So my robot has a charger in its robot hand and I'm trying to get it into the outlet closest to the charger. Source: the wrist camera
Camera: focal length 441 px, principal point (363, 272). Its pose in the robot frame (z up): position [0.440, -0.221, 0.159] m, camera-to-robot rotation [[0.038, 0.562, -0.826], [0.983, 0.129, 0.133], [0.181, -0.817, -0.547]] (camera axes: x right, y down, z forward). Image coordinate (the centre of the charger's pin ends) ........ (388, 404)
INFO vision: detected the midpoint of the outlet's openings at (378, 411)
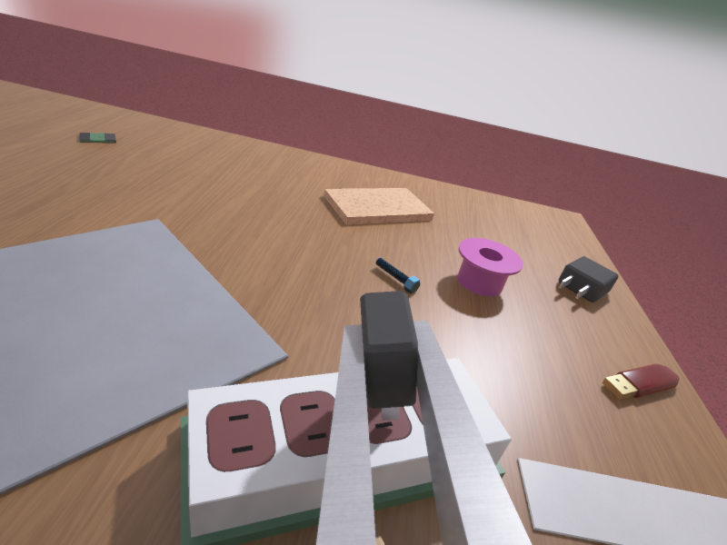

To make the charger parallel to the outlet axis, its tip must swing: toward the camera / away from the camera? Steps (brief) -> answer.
Tip at (388, 404)
30 mm back along its center line: (387, 348)
If it were straight, that would be at (407, 348)
The difference has a component of 4.5 px toward the camera
At about 1.94 px/mm, that's 4.5 / 1.94 = 2.3 mm
Its rear end leans asin(2.3 / 30) = 4° that way, so its tip points away from the camera
Final answer: Toward
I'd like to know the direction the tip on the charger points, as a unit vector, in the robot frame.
[-0.01, 0.23, -0.97]
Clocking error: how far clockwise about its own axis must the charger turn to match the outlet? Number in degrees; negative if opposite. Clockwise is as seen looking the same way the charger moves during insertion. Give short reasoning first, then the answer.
Across its tip, its midline runs from (380, 405) to (397, 404)
Matched to the outlet, that would run from (381, 407) to (396, 402)
So it's rolled about 16° clockwise
Final answer: -16
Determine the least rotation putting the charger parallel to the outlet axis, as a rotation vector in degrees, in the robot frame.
[-13, 0, 0]
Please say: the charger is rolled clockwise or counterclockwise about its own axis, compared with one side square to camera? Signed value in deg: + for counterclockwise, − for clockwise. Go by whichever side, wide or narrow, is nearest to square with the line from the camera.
4
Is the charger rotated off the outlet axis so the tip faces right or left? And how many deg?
Right, 12 degrees
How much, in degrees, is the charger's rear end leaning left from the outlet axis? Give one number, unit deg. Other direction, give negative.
12
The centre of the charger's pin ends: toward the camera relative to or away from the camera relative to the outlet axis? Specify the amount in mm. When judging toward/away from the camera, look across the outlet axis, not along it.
Away, 2.5 mm
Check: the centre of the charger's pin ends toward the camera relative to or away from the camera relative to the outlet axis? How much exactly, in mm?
Away, 2.5 mm
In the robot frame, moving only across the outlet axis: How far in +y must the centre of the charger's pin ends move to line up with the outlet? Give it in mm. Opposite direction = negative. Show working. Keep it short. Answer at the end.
Move right ≈ -3.2 mm, along [0.32, 0.95, 0.00]
Move away from the camera ≈ -2.5 mm, along [-0.95, 0.32, 0.00]
y: -3.2 × 0.95 + -2.5 × 0.32 = -3.8 mm
Final answer: -3.8
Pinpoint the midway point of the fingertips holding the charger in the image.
(386, 332)
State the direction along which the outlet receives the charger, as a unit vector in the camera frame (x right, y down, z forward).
[-0.18, 0.82, 0.55]
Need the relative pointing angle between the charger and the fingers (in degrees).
90 degrees
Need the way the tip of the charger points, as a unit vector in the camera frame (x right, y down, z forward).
[0.05, 0.82, 0.57]
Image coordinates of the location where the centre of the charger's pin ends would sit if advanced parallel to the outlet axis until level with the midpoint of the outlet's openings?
(387, 409)
